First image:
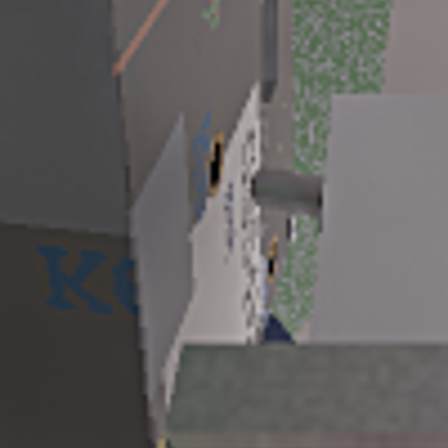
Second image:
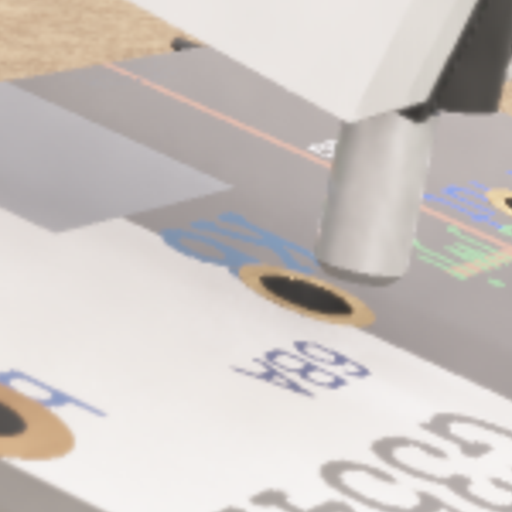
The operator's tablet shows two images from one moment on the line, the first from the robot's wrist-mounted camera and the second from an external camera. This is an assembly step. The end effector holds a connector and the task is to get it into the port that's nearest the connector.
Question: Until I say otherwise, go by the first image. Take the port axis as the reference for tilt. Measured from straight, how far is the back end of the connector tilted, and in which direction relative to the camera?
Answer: 9°, toward the camera
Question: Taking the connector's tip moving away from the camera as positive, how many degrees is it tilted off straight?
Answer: 9°
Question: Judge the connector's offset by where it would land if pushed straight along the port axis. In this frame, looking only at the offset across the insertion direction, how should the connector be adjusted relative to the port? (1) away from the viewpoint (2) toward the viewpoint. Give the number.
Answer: 2
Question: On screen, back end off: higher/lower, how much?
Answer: Lower, 4°
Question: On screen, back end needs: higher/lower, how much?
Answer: Higher, 4°
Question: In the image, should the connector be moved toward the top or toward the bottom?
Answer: Top
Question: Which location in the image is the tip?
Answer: (255, 184)
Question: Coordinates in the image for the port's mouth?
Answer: (216, 164)
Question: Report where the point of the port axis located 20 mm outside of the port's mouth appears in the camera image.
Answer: (372, 180)
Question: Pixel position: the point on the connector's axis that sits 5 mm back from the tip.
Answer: (290, 191)
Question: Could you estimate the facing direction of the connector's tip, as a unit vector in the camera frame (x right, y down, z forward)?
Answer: [-0.96, -0.16, 0.22]
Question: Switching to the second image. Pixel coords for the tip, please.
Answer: (357, 278)
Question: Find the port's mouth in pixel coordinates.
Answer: (306, 295)
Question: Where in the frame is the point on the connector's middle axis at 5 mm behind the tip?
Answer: (374, 193)
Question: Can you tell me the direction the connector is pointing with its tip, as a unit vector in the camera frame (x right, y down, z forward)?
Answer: [-0.17, 0.95, 0.26]
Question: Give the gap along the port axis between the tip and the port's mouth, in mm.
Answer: 4
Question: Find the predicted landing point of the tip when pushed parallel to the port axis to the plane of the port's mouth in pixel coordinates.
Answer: (333, 339)
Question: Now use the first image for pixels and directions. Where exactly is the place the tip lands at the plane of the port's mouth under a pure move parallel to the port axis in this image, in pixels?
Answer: (225, 181)
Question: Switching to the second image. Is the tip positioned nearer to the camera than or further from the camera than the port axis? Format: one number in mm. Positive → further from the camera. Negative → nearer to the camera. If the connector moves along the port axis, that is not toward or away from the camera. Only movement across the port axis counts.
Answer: -7
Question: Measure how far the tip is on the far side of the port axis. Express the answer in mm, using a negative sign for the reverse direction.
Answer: -7
